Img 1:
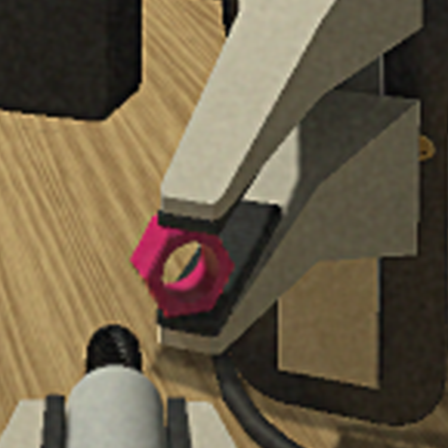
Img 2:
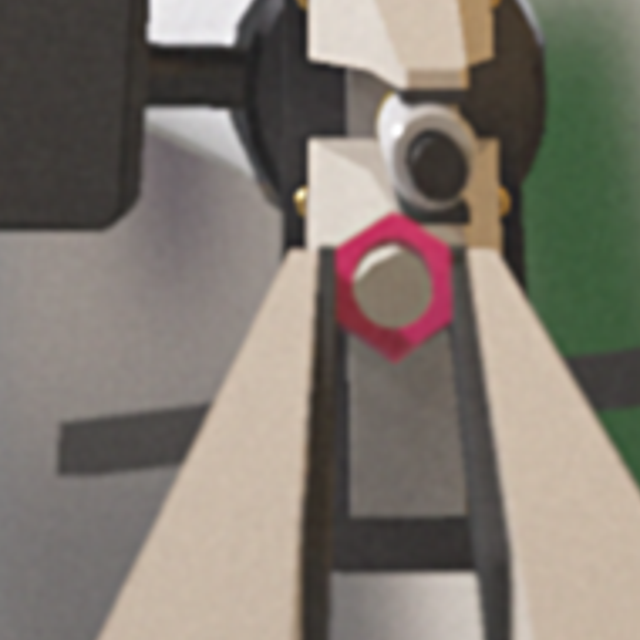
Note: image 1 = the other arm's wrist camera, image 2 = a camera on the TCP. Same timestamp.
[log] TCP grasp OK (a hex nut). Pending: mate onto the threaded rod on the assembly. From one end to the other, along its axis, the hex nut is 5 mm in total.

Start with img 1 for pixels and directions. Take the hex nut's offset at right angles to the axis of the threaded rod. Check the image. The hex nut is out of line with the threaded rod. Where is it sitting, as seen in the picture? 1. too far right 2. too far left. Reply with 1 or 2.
1
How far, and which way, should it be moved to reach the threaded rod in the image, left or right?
9.2 mm left
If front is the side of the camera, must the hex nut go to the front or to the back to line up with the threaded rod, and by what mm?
To the back, 4.0 mm.
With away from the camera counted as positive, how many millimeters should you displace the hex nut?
4.0 mm
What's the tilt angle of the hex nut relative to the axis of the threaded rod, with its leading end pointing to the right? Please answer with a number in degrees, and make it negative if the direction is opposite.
18
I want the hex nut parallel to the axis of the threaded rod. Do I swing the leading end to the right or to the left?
Left
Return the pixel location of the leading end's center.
(190, 273)
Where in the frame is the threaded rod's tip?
(113, 350)
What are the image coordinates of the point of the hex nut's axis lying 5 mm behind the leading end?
(174, 254)
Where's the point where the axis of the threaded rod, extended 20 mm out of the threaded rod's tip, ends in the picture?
(111, 266)
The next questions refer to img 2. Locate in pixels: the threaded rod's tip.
(439, 171)
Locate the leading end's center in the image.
(392, 291)
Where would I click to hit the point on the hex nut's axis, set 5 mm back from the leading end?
(393, 281)
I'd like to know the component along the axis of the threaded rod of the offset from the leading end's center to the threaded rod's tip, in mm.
7.7 mm
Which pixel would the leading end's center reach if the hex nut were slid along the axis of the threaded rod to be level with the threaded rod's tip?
(390, 274)
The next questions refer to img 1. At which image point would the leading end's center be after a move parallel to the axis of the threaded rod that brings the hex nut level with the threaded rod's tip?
(196, 305)
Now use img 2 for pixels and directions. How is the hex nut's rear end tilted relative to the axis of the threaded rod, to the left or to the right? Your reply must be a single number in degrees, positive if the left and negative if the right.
1
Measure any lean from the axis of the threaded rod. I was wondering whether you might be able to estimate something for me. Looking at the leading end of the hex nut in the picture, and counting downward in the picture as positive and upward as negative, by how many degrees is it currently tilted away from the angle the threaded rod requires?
+18°
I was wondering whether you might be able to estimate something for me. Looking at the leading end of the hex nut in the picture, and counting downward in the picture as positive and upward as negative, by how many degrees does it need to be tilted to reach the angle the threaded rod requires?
-18°
